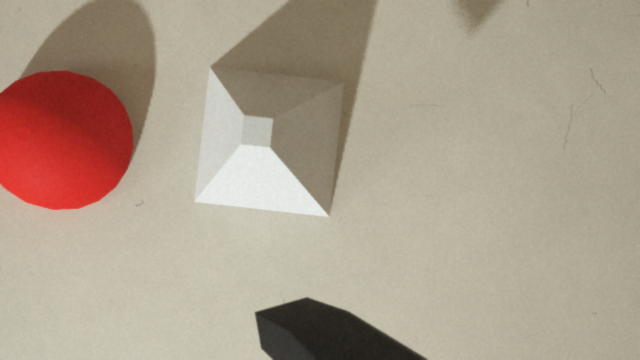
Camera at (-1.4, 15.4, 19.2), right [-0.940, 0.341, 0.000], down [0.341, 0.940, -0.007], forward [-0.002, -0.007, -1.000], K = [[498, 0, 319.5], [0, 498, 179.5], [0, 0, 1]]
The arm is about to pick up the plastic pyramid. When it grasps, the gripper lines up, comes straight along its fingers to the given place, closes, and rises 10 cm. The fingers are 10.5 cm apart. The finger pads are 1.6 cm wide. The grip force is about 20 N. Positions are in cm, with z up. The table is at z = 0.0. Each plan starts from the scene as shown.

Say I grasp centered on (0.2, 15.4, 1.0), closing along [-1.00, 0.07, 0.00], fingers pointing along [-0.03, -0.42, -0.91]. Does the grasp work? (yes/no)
no

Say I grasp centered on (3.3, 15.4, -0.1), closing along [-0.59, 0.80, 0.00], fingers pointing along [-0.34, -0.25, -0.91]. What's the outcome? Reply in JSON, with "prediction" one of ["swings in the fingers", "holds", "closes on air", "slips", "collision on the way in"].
{"prediction": "collision on the way in"}

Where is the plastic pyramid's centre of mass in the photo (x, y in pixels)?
(266, 139)
